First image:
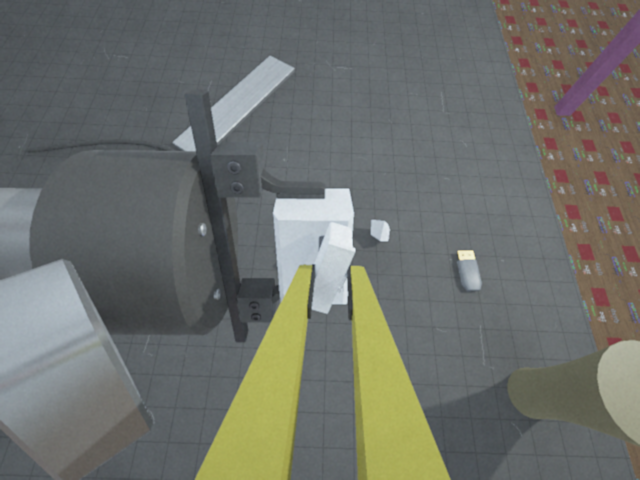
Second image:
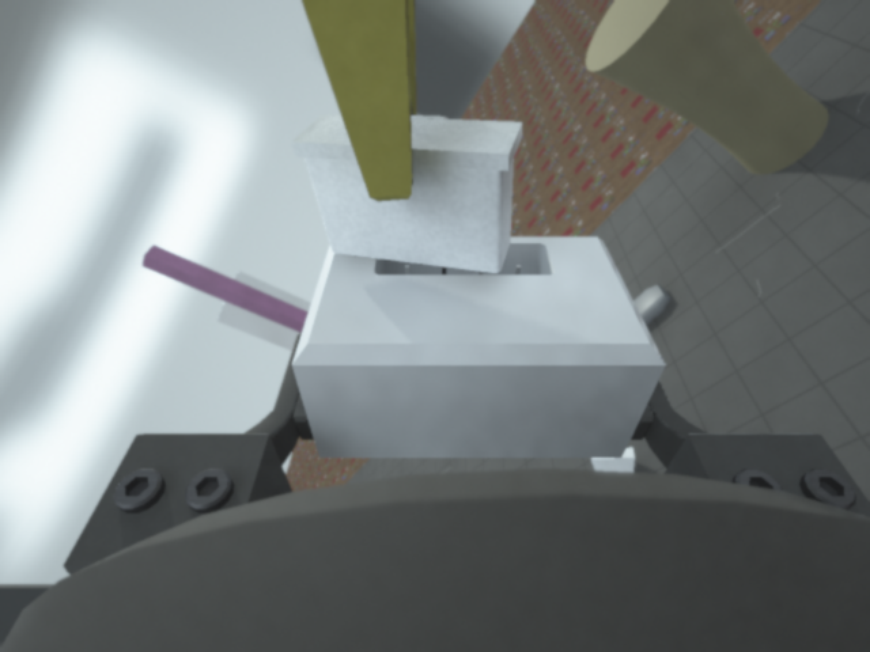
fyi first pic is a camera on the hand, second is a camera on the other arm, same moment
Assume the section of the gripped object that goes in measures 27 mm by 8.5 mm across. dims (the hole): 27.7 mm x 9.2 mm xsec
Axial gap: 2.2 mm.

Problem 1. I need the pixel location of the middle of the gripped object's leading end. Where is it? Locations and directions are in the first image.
(329, 253)

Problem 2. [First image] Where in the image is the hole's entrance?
(329, 263)

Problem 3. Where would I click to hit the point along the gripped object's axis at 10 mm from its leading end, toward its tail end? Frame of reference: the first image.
(328, 267)

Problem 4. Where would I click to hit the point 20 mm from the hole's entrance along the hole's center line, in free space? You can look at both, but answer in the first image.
(331, 298)

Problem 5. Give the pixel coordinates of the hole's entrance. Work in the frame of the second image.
(463, 258)

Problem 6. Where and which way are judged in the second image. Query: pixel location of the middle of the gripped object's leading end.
(419, 247)

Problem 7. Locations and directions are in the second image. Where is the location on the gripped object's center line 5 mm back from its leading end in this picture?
(416, 219)

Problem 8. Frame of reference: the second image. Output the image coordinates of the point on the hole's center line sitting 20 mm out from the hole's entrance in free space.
(469, 128)

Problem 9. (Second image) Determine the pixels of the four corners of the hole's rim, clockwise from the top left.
(378, 243), (545, 243), (555, 275), (373, 275)

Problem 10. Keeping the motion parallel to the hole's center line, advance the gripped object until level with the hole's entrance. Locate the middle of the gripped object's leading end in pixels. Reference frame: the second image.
(420, 259)

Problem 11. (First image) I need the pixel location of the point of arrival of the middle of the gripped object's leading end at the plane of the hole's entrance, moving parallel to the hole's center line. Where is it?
(329, 250)

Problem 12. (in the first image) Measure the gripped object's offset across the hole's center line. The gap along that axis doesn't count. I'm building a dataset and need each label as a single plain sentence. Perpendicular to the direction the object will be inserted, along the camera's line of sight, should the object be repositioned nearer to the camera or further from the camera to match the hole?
It should be repositioned further from the camera.

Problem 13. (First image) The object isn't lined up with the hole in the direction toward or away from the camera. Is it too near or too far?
Too near

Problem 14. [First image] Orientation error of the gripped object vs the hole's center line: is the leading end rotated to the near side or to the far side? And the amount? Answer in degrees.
far side, 5°

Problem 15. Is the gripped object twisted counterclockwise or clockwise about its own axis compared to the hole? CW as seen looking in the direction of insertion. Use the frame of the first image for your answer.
clockwise

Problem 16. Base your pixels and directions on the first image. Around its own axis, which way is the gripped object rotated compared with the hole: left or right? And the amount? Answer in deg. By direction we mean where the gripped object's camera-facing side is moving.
right, 17°

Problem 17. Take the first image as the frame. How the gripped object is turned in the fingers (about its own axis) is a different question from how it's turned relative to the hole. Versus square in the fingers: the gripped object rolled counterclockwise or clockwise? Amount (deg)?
clockwise, 17°

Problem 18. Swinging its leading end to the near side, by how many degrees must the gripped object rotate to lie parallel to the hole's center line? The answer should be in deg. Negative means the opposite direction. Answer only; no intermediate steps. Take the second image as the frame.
4

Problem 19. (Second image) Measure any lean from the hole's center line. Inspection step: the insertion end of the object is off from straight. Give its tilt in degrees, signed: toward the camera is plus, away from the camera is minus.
-4°
